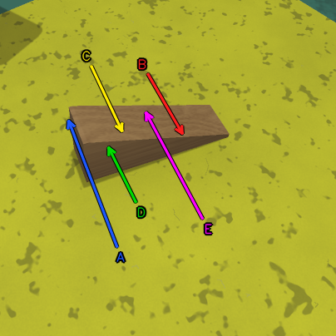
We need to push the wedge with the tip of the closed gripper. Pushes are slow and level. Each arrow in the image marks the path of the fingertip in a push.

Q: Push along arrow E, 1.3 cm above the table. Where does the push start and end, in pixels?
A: From (202, 218) to (146, 113)

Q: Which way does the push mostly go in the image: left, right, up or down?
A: up

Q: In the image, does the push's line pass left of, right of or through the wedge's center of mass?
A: Right of it

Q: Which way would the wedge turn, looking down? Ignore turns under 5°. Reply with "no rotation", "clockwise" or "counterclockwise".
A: counterclockwise
